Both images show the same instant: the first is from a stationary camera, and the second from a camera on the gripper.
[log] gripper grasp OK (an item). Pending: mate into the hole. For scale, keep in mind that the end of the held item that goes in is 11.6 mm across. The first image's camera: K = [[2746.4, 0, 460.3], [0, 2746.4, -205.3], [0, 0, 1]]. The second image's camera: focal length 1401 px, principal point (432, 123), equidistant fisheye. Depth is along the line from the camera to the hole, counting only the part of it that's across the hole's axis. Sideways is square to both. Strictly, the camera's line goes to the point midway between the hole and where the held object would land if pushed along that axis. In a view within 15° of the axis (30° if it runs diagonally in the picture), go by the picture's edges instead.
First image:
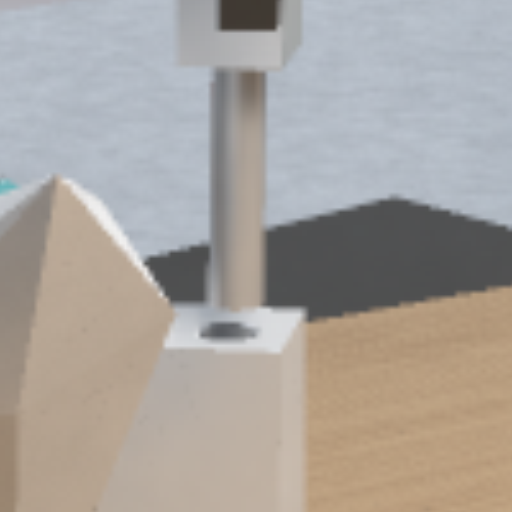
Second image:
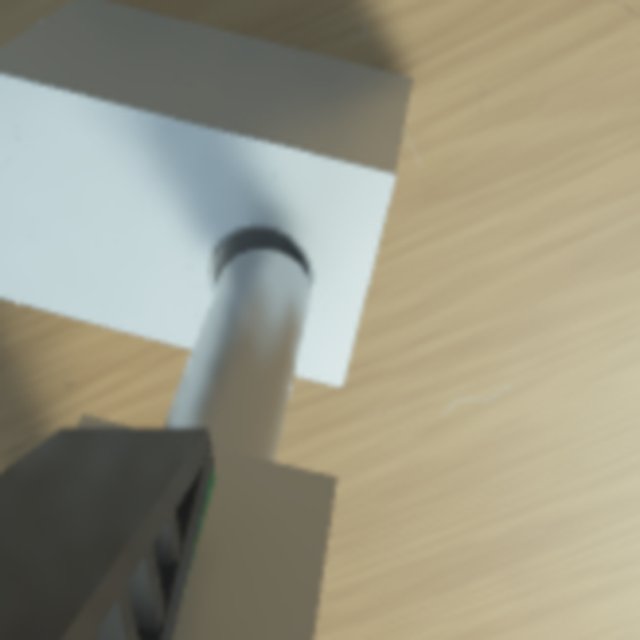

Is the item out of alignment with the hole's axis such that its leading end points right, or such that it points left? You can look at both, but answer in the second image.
left

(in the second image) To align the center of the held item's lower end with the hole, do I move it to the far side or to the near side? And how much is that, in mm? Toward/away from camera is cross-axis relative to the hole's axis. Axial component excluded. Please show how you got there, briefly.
The second image: leading end at (264, 293), hole at (260, 275)
The first image: leading end at (235, 301), hole at (228, 331)
Let g be the gap along the axis, d the offset away from the second image's camera, and s the offset to the right in the second image
s ≈ 1.3 mm
In the second image it looks 1.8 mm out along the axis: 0.39 g + 0.92 d - 0.01 s = 1.8
In the first image it looks 6.1 mm out along the axis: 0.95 g - 0.28 d - 0.1 s = 6.1
Solving: g = 6.3 mm, d = -0.7 mm
Final answer: 0.7 mm to the far side

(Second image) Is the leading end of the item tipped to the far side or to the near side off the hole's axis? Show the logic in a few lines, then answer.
If it were straight, the item would be seen about 24° from end-on
It's seen about 26° from end-on
Its tail end leans 26 - 24 = 2° to the far side, so its leading end points to the near side
Final answer: near side
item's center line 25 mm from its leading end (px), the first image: (237, 186)
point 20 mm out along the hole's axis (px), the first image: (228, 238)
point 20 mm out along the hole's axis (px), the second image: (234, 340)
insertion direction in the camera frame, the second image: [0.03, -0.26, 0.96]
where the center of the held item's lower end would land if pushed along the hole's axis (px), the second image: (271, 274)
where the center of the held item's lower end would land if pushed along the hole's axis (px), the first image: (235, 330)

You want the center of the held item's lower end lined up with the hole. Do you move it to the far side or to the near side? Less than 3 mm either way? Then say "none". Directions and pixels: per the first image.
none
